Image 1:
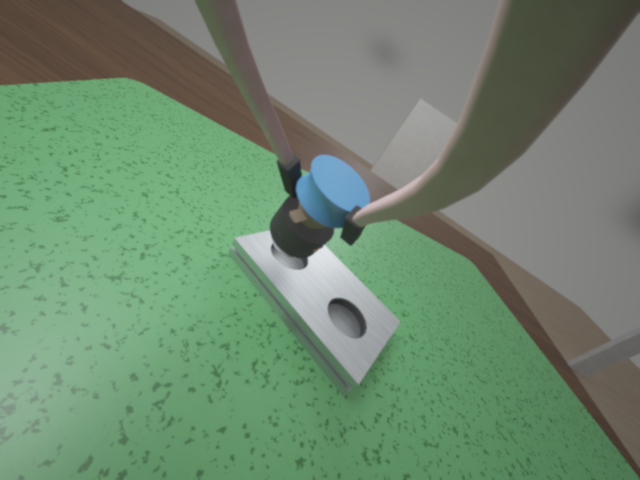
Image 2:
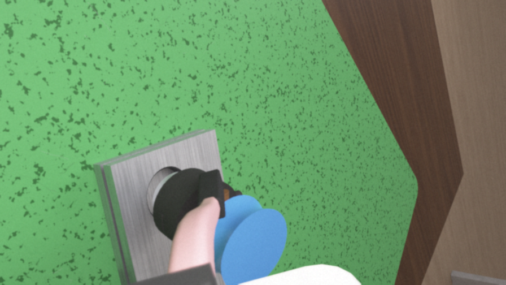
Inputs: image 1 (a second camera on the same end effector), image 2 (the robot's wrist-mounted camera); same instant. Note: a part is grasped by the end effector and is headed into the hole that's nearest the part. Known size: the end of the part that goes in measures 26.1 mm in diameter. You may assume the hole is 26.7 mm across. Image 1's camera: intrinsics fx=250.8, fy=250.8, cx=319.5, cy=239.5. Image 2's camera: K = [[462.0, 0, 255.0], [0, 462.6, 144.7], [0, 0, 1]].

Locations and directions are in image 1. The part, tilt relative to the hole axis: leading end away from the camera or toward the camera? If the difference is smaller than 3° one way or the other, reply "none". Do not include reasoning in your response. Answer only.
Away

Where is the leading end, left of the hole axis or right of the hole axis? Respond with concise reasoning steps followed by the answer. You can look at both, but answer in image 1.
Leading end at (289, 240), hole at (290, 254)
Gap along the axis ≈ 12.3 mm
Pushed straight in, it lands at (281, 253)
Its miss has a component of 7.8 px left
Scale that way ≈ 1.5 px/mm
Offset = 7.8 / 1.5 = 5.2 mm
Answer: Left

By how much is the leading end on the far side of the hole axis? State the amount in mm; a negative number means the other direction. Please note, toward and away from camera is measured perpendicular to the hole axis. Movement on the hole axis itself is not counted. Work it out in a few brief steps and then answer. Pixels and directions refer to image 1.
Image 1: leading end at (289, 240), hole at (290, 254)
Image 2: leading end at (175, 196), hole at (169, 194)
Let g be the gap along the axis, d the offset away from image 1's camera, and s the offset to the right in image 1
s ≈ -5.2 mm
In image 1 it looks 7.2 mm out along the axis: 0.81 g + 0.59 d + 0.01 s = 7.2
In image 2 it looks 0.4 mm across the axis (down is positive): -0.79 d + 0.61 s = 0.4
Solving: g = 12.2 mm, d = -4.5 mm
Answer: -4.5

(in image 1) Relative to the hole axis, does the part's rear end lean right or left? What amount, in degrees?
Right, 8°
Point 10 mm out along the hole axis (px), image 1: (296, 243)
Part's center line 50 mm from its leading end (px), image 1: (334, 191)
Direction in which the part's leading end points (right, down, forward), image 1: [-0.53, 0.49, 0.69]
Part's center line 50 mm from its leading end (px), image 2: (244, 242)
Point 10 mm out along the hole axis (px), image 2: (182, 196)
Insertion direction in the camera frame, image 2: [-0.78, -0.02, 0.63]
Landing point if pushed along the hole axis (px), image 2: (158, 193)

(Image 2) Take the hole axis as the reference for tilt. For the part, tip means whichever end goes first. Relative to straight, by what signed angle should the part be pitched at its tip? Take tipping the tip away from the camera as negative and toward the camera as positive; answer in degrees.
+3°
